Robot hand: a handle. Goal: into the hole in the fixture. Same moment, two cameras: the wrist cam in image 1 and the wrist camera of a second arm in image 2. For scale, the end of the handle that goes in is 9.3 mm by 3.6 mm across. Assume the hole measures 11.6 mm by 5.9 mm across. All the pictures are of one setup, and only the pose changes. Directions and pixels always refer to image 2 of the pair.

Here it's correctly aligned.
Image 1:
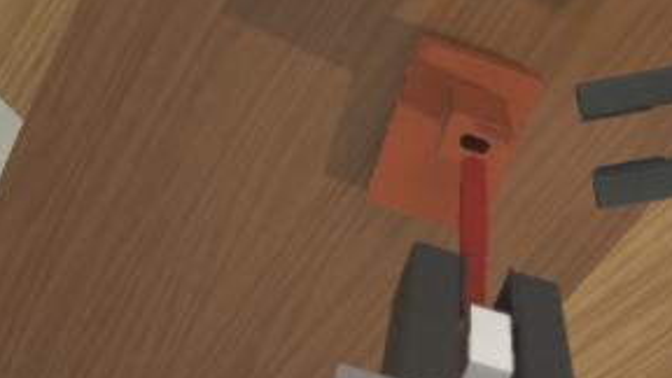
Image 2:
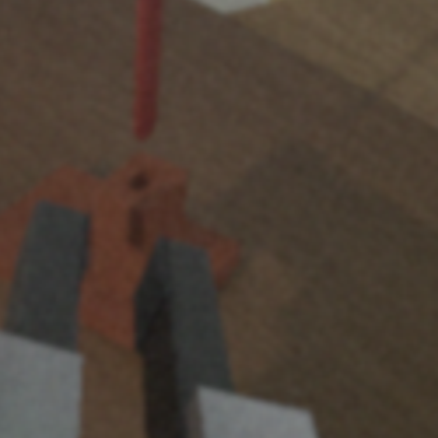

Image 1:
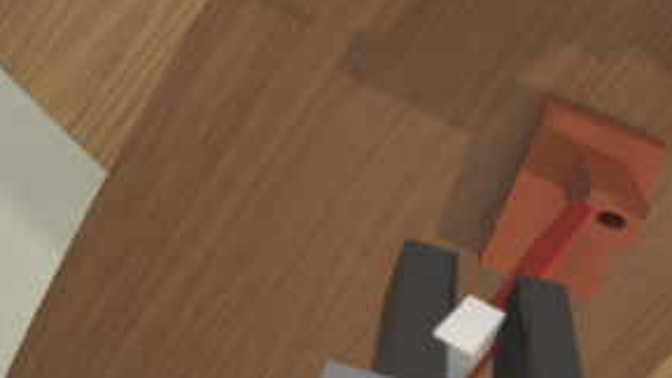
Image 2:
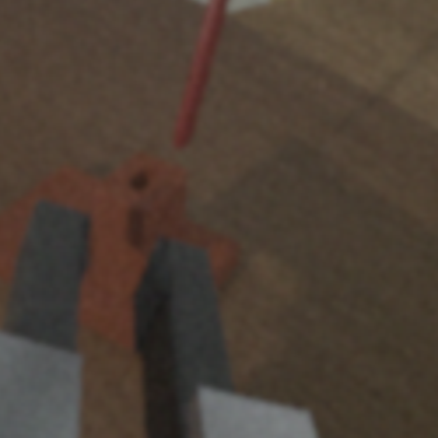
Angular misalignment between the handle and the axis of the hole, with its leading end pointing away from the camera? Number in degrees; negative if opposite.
-19
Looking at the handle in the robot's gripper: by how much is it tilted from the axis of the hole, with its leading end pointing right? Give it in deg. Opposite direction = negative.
-11
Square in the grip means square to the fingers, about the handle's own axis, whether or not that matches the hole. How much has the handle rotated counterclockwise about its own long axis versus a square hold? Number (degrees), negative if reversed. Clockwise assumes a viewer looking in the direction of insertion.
0
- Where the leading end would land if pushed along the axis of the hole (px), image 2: [178, 162]
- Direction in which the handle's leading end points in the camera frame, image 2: [-0.23, 0.94, 0.24]

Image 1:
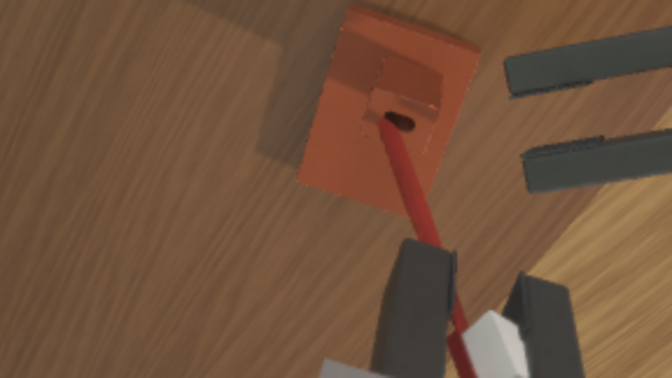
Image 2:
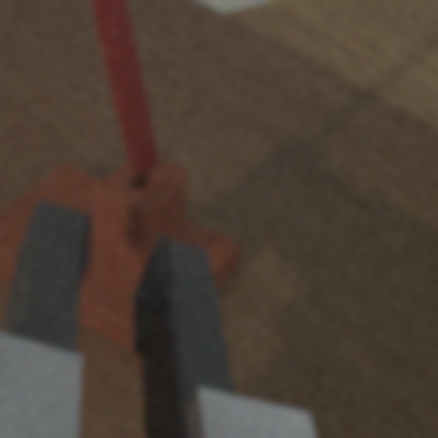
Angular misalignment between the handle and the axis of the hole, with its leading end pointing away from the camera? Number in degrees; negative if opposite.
+14
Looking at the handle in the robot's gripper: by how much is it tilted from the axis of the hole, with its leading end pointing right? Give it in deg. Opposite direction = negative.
+10
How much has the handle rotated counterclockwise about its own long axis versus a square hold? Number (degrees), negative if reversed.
-25
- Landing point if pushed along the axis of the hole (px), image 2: [145, 171]
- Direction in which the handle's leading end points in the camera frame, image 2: [0.17, 0.69, 0.71]

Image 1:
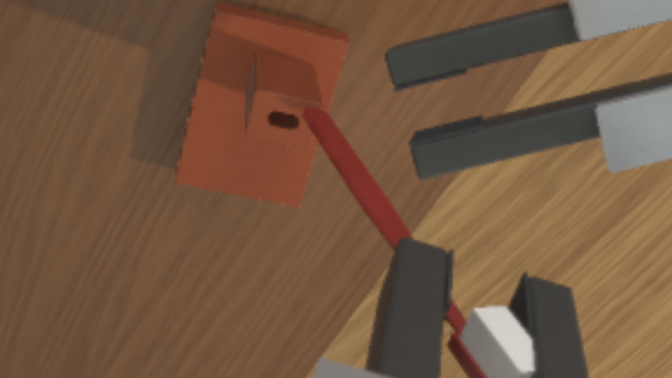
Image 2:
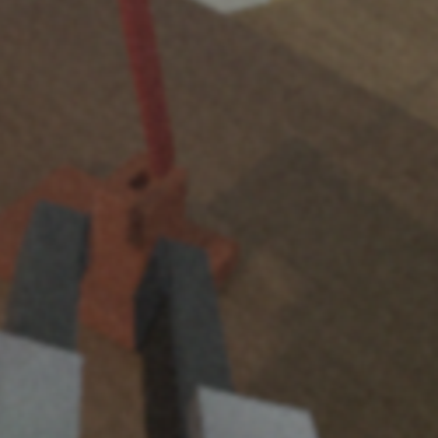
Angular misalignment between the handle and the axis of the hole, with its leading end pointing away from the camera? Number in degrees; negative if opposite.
+13
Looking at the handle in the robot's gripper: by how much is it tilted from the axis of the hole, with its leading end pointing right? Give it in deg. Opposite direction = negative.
+9
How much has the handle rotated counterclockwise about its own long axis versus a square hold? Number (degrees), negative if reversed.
-1
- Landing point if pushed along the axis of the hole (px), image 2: [163, 205]
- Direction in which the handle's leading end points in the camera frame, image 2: [0.16, 0.70, 0.70]
